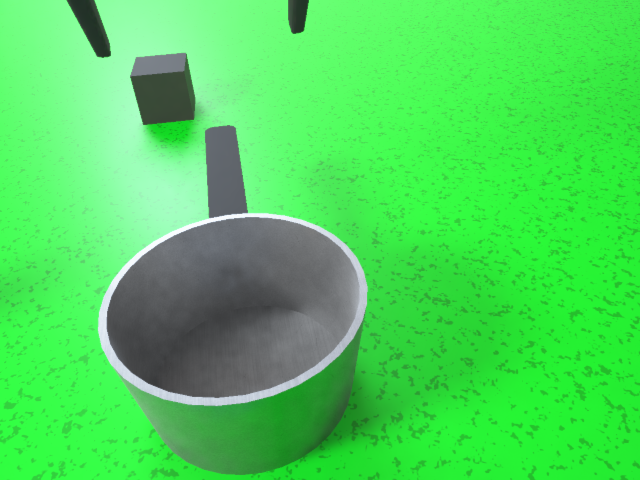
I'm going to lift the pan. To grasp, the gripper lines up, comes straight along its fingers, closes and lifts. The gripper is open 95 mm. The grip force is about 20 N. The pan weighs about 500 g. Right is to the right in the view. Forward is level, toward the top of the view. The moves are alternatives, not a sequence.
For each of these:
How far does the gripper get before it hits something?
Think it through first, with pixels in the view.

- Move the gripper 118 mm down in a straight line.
Path of the gripper's tip: (202, 38) to (233, 216)
Height above the table: 145 mm to 28 mm
Nothing is in the way.
Answer: All the way

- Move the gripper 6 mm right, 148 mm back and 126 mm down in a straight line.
Path of the gripper's tip: (202, 38) to (210, 418)
Height above the table: 145 mm to 20 mm
After 123 mm, a finger hits the pan at (106, 293).
Answer: About 123 mm

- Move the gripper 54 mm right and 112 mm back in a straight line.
Path of the gripper's tip: (202, 38) to (296, 134)
Height above the table: 145 mm to 145 mm
Nothing is in the way.
Answer: All the way

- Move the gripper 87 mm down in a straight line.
Path of the gripper's tip: (202, 38) to (227, 177)
Height above the table: 145 mm to 58 mm
Nothing is in the way.
Answer: All the way
